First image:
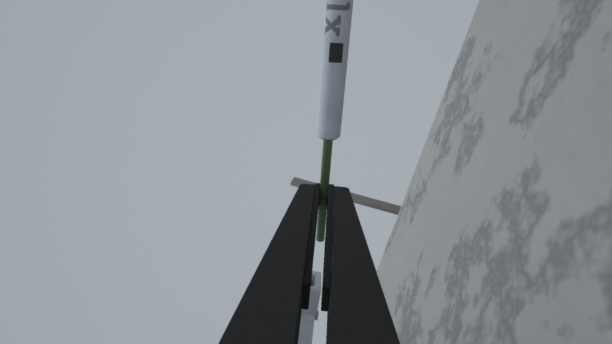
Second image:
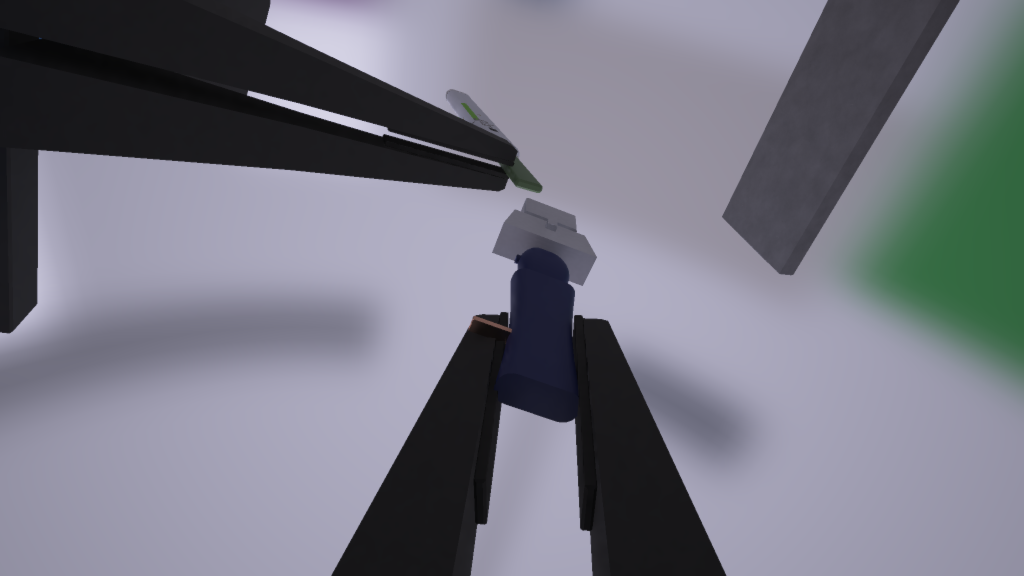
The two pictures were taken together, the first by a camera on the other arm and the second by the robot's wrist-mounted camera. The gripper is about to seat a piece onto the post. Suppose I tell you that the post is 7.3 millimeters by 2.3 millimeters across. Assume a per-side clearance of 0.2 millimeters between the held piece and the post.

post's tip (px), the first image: (320, 235)
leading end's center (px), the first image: (310, 279)
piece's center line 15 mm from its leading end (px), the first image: (303, 321)
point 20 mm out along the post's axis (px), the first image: (316, 286)
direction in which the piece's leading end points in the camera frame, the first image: [0.16, -0.97, -0.19]
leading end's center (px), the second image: (545, 219)
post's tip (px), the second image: (529, 186)
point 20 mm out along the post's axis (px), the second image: (552, 215)
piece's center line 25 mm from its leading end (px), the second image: (543, 269)
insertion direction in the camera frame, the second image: [-0.23, -0.47, 0.85]
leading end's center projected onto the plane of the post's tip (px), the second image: (526, 194)
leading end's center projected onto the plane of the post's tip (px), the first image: (313, 234)

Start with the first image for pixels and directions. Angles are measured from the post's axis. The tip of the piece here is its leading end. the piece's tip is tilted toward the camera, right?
no

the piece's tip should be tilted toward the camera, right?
yes

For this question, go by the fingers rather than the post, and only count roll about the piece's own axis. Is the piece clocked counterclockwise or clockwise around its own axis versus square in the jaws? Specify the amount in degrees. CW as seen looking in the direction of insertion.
clockwise, 20.0°

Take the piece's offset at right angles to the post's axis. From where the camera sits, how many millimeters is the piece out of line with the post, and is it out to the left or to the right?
2 mm, to the left

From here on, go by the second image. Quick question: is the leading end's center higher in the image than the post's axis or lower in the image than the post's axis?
lower
